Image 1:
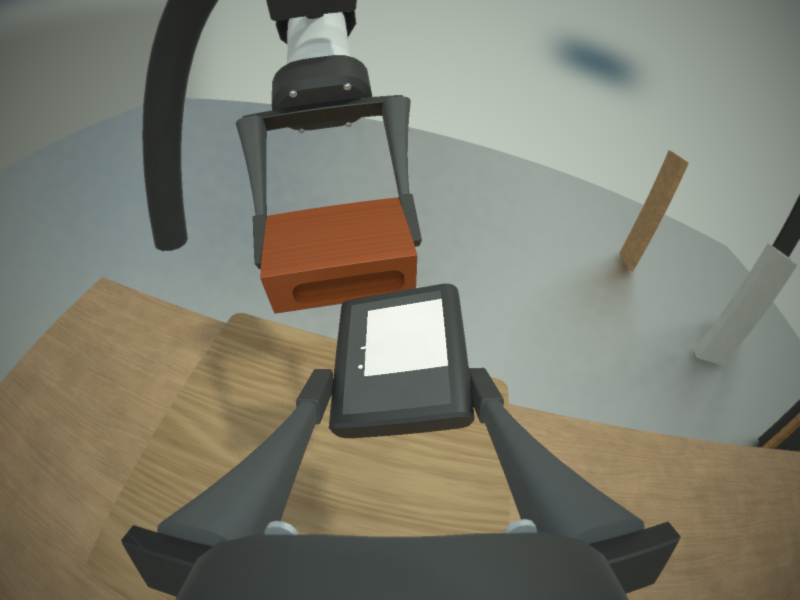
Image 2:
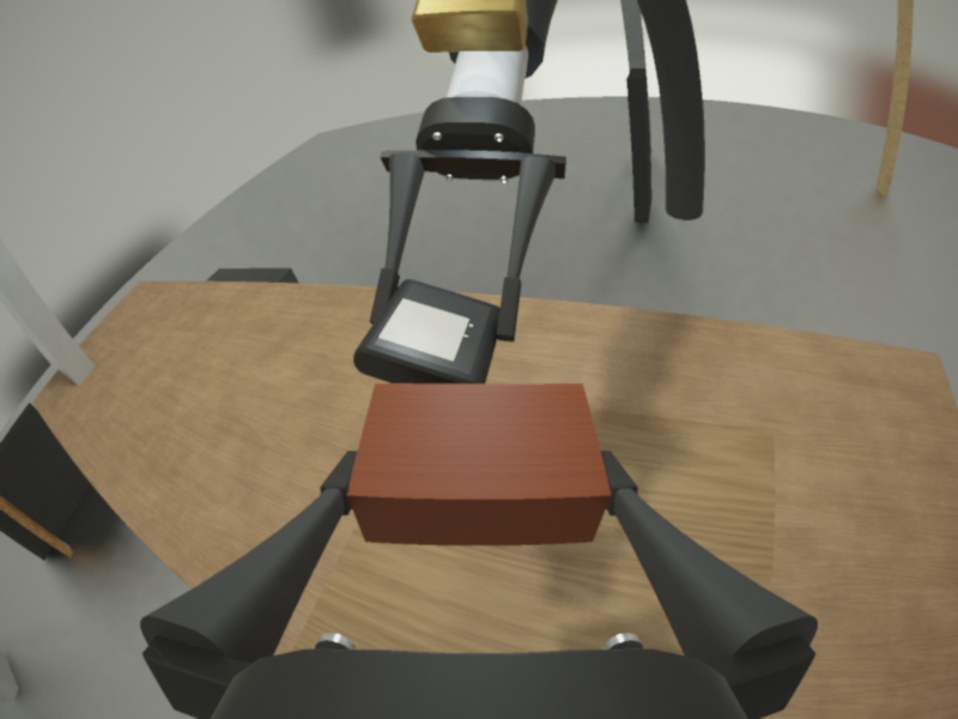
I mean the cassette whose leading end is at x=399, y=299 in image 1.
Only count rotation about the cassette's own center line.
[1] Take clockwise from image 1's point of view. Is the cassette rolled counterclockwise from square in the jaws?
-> Yes
